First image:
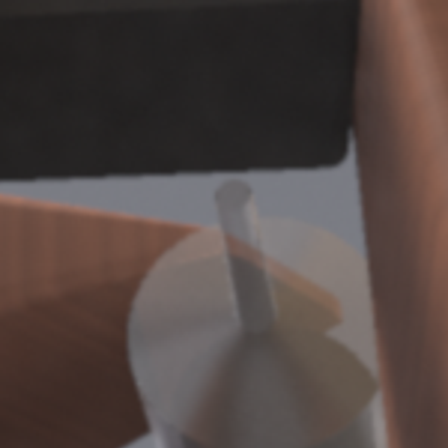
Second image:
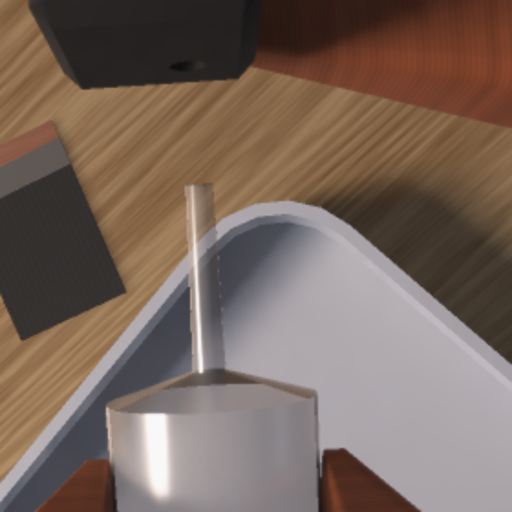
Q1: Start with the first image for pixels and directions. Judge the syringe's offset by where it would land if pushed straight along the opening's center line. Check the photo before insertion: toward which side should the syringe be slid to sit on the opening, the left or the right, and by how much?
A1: The left, 1.0 mm
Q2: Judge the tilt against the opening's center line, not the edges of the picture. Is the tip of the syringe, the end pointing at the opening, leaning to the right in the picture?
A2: No
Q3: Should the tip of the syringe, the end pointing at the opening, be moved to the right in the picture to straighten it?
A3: Yes
